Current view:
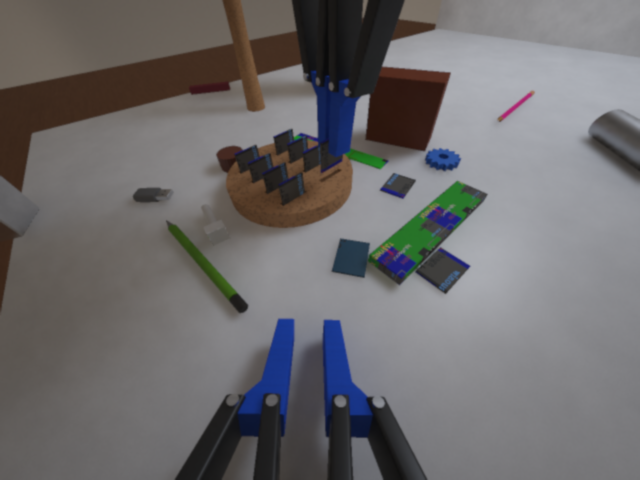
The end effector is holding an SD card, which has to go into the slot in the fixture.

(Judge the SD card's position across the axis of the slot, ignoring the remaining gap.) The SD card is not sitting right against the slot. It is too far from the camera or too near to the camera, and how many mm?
Too near to the camera, by 3.3 mm.
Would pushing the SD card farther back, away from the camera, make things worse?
No
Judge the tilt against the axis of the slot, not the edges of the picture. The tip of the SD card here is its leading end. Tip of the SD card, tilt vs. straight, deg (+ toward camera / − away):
-11°
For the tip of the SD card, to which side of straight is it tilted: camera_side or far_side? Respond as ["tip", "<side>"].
["tip", "far_side"]
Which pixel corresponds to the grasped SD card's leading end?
(331, 166)
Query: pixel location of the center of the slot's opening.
(330, 175)
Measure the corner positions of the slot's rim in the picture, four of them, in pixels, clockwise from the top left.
(318, 180), (338, 168), (341, 170), (321, 182)
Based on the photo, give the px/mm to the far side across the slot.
0.6
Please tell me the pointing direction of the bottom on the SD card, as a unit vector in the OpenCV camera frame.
[0.01, 0.49, 0.87]
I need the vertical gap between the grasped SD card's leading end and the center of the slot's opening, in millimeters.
10.9 mm
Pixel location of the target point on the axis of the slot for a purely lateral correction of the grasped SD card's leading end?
(330, 164)
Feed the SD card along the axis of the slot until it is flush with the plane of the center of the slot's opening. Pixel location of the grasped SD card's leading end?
(331, 177)
